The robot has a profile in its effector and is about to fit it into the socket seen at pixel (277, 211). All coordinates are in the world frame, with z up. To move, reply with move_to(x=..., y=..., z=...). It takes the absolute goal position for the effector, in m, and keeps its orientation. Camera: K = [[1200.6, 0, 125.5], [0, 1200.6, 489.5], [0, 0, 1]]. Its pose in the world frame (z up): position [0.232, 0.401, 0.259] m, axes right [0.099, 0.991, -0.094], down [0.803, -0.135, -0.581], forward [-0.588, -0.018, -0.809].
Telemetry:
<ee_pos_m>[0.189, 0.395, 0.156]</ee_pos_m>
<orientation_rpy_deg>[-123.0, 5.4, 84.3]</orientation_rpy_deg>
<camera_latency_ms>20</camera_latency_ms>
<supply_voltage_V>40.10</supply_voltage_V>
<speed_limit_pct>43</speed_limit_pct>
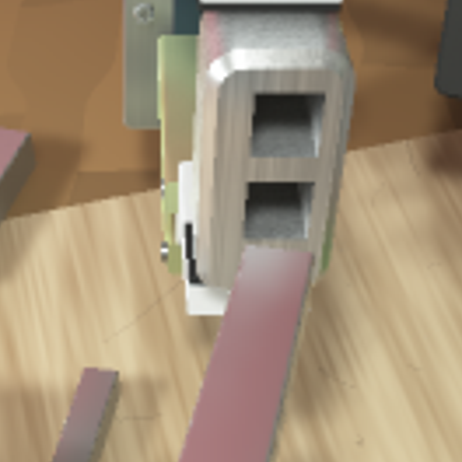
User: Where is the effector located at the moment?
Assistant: [0.189, 0.395, 0.156]
